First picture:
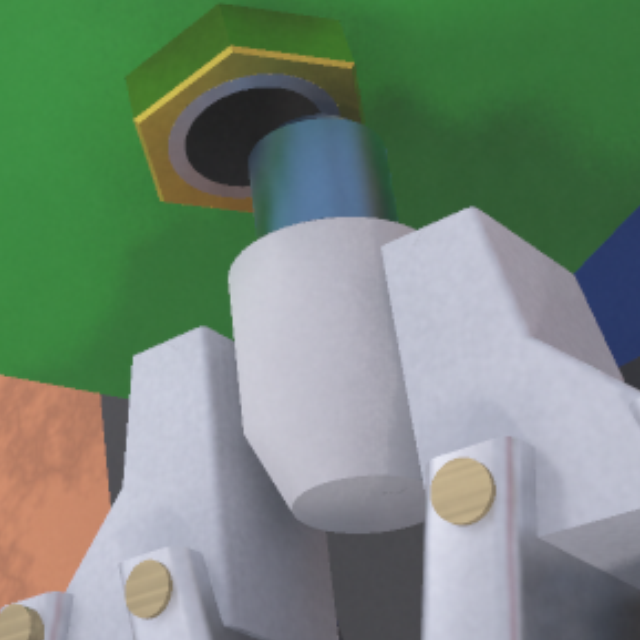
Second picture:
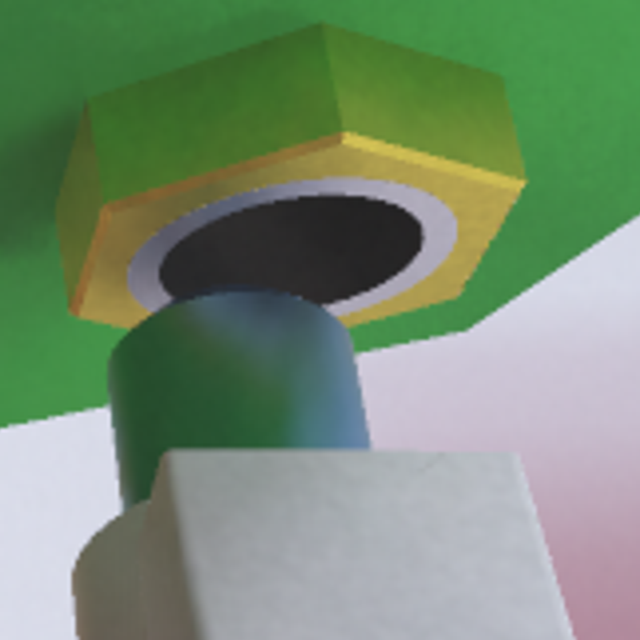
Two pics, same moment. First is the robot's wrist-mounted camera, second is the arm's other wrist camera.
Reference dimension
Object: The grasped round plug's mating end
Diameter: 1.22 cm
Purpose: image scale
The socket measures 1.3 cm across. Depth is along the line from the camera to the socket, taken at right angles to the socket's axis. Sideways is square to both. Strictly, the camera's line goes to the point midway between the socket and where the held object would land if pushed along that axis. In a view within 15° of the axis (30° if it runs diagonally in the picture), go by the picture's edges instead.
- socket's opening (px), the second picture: [290, 257]

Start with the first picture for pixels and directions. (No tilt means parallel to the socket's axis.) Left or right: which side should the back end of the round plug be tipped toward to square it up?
Right

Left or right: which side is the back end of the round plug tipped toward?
Left
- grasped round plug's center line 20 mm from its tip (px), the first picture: [342, 334]
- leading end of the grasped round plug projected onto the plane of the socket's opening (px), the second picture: [218, 298]
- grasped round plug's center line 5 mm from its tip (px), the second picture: [236, 416]
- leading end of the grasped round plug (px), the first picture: [313, 142]

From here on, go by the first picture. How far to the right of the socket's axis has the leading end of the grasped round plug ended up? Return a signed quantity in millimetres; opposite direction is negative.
5.0

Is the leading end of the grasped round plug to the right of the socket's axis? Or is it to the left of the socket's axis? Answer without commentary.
right
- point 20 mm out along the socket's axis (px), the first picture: [299, 303]
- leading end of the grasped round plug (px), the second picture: [224, 334]
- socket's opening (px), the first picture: [254, 138]
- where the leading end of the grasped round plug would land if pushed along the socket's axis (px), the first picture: [308, 126]

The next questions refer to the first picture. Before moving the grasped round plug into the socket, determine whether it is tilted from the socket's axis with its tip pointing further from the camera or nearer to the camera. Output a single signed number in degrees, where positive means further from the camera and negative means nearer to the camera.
-7.9

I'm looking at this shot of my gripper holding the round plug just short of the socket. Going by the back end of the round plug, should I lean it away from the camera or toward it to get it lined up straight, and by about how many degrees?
Toward the camera, 7.9°
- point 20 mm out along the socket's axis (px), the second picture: [360, 636]
